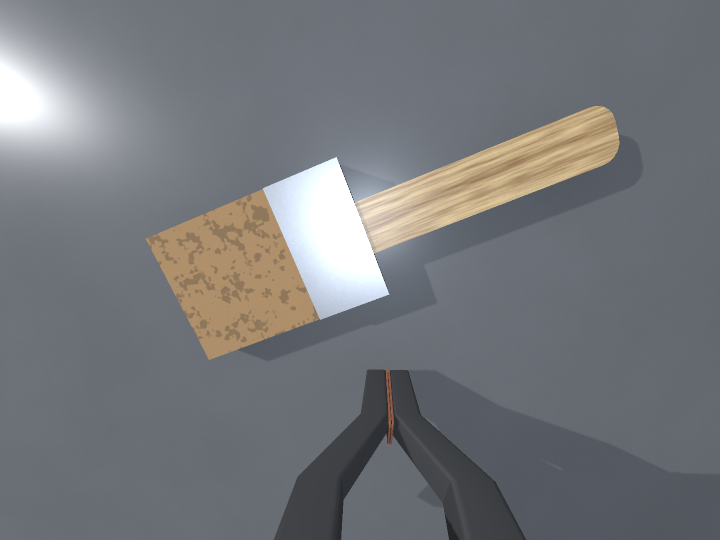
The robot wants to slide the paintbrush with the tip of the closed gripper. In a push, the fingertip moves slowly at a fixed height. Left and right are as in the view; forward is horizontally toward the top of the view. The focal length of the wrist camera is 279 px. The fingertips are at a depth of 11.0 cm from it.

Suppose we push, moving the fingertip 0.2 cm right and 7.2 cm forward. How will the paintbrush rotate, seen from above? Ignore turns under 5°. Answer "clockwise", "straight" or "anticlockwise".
anticlockwise

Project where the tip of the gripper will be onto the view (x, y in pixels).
(395, 192)

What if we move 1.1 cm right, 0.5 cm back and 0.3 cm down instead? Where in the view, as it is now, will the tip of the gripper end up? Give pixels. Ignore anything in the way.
(413, 387)
